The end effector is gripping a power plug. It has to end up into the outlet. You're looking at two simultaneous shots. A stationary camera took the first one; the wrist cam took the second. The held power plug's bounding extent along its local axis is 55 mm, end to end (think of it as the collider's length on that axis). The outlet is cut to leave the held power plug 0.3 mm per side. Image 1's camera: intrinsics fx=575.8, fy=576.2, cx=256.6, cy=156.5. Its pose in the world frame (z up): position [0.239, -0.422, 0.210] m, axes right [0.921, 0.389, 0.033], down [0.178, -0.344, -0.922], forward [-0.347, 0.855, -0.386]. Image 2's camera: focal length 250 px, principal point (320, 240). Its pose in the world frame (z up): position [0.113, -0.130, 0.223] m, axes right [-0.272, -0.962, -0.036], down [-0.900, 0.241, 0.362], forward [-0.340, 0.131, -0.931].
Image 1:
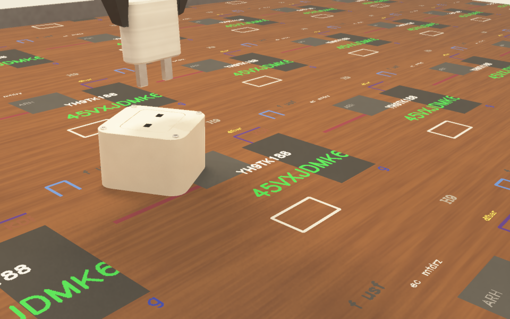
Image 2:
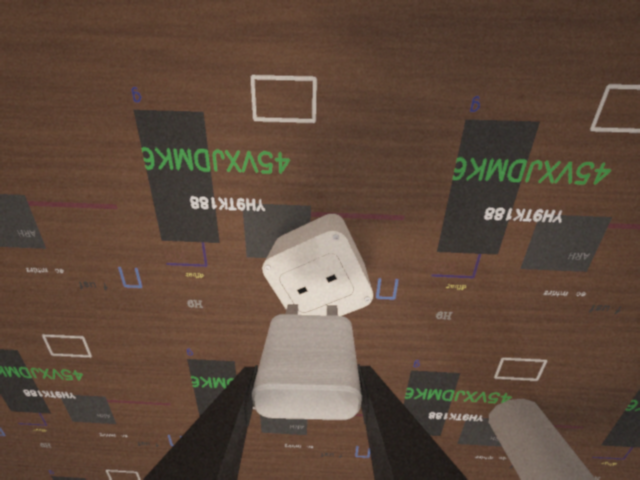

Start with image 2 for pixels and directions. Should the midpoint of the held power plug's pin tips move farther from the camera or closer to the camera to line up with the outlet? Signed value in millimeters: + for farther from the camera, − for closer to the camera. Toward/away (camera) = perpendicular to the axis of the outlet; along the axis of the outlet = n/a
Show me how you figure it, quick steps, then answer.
Image 2: tip at (312, 306), outlet at (316, 284)
Image 1: tip at (155, 82), outlet at (153, 120)
Let g be the gap along the axis, d the offset away from image 2's camera, and s the offset to the right in image 2
s ≈ -1.3 mm
In image 2 it looks 12.5 mm out along the axis: 0.52 g + 0.85 d + 0.01 s = 12.5
In image 1 it looks 25.3 mm out along the axis: 0.94 g + 0.26 d - 0.19 s = 25.3
Solving: g = 27.2 mm, d = -1.9 mm
So: 1.9
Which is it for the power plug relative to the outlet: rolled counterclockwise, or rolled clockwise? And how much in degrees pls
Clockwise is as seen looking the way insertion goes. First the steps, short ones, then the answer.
Across its tip, its midline runs from (287, 305) to (337, 307)
Matched to the outlet, that would run from (290, 315) to (335, 297)
So it's rolled about 28° clockwise
So: 28° clockwise
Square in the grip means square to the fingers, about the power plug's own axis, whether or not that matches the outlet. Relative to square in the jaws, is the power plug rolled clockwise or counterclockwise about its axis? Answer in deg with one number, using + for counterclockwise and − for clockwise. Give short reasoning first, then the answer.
Across its tip, its midline runs from (287, 305) to (337, 307)
Square in the fingers, that would run from (287, 305) to (337, 307)
So it's rolled about 0°
So: 0
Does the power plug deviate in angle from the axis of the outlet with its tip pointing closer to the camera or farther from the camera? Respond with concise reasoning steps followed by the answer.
If it were straight, the power plug would be seen about 36° from end-on
It's seen about 40° from end-on
Its back end leans 40 - 36 = 4° farther from the camera, so its tip points closer to the camera
So: closer
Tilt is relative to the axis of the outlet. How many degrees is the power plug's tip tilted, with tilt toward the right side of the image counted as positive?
-2°
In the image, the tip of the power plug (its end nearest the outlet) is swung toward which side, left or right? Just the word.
left
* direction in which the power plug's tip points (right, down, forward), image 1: [0.03, 0.93, 0.36]
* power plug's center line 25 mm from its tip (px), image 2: (310, 341)
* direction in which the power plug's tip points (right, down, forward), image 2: [0.01, -0.42, 0.91]
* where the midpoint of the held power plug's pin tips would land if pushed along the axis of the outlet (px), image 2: (315, 282)
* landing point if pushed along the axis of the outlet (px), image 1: (156, 120)
